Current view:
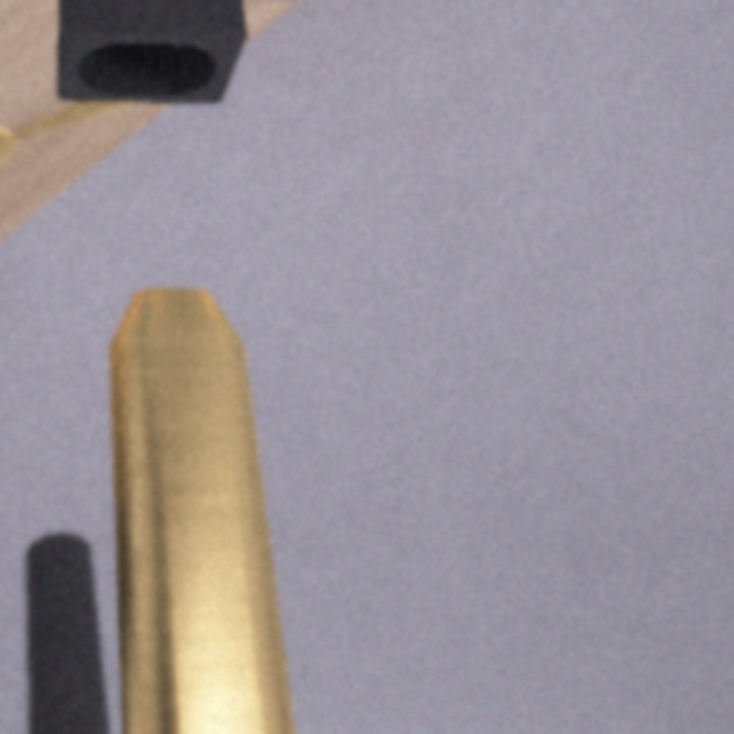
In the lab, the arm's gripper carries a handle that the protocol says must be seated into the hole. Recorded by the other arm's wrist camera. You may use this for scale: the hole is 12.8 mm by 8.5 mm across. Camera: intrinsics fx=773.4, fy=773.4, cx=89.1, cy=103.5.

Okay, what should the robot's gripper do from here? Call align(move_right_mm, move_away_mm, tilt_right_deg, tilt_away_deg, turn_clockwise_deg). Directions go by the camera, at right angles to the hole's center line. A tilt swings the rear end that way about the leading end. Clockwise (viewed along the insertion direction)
align(-0.9, -0.4, -1, 2, -5)
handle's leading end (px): (172, 296)
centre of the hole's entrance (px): (147, 70)
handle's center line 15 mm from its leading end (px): (190, 512)
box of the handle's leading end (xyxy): [132, 287, 211, 304]
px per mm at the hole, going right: 10.9
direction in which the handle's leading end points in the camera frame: [-0.02, -0.83, 0.55]
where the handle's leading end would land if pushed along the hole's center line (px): (157, 72)
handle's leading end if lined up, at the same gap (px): (160, 295)
